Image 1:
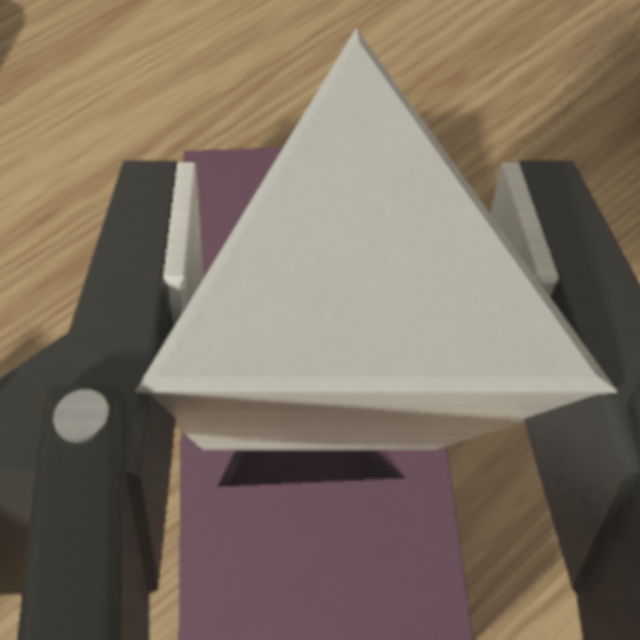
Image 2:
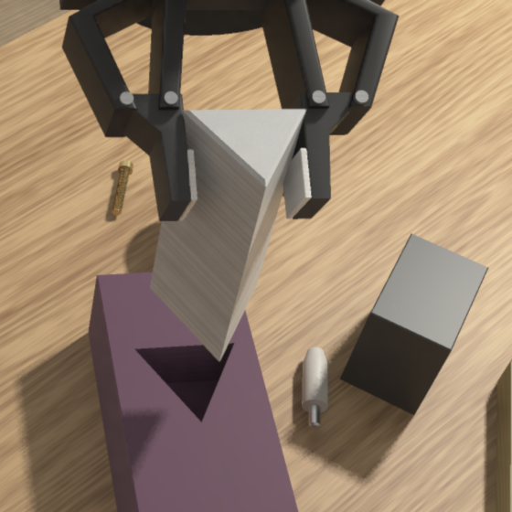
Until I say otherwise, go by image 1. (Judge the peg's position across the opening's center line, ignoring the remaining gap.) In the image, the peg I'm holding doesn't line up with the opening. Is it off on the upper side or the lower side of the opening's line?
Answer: upper

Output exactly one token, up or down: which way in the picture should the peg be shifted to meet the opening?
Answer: down

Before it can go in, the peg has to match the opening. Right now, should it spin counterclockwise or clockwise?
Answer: counterclockwise

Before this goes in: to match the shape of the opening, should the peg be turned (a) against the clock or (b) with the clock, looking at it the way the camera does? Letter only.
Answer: a

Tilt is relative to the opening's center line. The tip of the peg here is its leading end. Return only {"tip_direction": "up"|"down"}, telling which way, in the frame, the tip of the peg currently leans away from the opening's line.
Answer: {"tip_direction": "up"}
